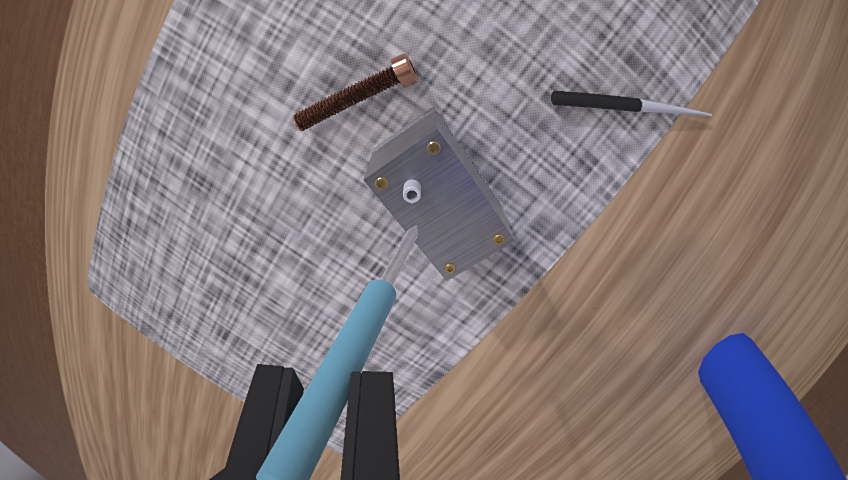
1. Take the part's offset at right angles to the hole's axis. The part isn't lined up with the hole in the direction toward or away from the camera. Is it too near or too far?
Too near

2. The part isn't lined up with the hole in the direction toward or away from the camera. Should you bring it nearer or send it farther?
Farther

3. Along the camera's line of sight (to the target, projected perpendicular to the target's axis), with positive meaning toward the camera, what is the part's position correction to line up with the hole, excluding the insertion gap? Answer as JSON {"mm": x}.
{"mm": -1}

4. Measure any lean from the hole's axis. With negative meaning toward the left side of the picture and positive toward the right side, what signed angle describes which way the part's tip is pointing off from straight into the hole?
+13.0°

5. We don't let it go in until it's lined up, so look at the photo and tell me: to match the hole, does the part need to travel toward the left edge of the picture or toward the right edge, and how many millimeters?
Toward the left edge, 2 mm

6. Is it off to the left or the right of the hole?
right
